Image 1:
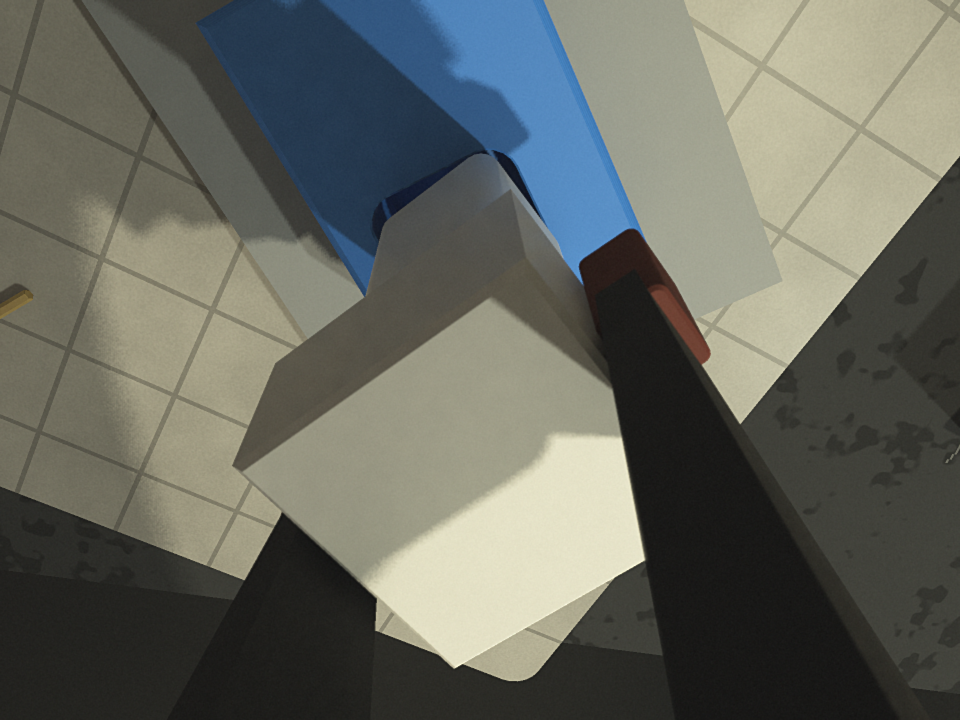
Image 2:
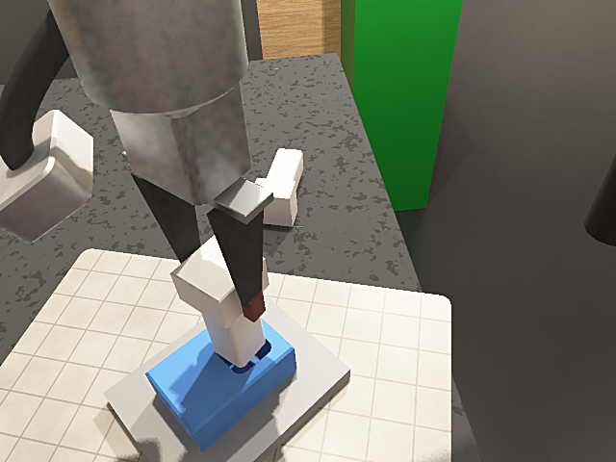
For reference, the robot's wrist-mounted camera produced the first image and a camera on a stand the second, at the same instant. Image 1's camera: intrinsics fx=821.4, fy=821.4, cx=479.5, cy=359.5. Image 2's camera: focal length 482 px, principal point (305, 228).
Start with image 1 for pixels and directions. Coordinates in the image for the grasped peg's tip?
(471, 242)

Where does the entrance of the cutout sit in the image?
(467, 244)

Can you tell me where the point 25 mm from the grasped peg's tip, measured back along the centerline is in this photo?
(473, 286)

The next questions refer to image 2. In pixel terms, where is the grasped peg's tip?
(239, 344)

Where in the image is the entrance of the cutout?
(243, 347)

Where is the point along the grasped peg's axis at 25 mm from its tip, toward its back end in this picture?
(234, 325)

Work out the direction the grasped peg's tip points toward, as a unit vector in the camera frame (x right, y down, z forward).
[0.06, 0.71, 0.70]

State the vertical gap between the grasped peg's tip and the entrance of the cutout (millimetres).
3.6 mm

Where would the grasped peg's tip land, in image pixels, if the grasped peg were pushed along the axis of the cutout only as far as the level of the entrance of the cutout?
(240, 347)

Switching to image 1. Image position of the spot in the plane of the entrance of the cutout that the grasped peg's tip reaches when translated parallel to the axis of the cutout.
(471, 237)

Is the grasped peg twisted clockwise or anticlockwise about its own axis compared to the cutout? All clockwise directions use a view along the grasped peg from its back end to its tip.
anticlockwise

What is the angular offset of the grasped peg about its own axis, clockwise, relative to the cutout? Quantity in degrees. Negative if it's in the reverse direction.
-10

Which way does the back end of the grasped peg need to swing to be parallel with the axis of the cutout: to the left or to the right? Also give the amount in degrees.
left, 1 deg

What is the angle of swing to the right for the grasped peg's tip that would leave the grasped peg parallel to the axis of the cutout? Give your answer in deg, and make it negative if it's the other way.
1

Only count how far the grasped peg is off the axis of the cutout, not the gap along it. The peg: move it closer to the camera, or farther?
Farther

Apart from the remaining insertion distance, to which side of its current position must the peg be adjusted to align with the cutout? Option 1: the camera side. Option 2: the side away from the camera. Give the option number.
2

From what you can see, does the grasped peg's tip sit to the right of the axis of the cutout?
yes

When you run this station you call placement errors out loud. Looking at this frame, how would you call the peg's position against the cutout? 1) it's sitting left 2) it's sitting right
2

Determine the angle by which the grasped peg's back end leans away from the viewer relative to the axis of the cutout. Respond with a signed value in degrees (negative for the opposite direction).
0
